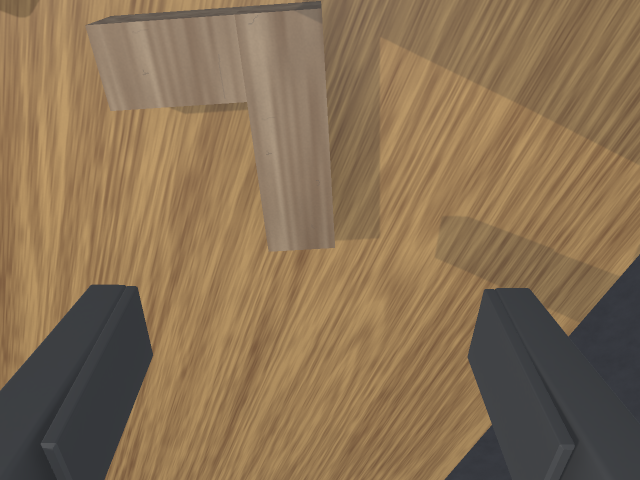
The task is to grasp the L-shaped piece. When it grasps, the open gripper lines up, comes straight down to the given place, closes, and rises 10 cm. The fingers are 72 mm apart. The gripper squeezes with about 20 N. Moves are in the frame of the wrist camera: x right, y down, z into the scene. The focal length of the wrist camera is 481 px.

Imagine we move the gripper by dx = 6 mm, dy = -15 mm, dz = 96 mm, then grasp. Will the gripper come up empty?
Yes.

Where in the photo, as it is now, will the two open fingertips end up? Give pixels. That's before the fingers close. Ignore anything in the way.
(244, 247) and (416, 248)
